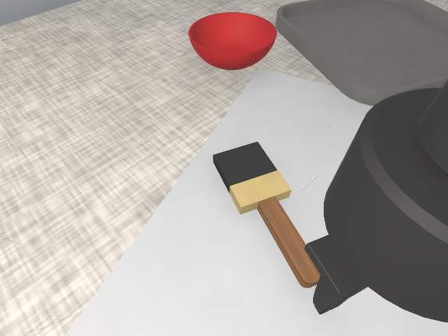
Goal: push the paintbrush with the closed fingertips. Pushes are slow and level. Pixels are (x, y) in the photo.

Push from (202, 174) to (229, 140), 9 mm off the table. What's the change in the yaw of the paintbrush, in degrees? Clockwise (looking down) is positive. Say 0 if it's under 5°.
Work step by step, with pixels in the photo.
In the photo, it goes mostly up.
The center of mass is at (261, 194).
The push's line passes left of the center of mass.
Pushing up, left of the center of mass, turns it clockwise.
Answer: 16
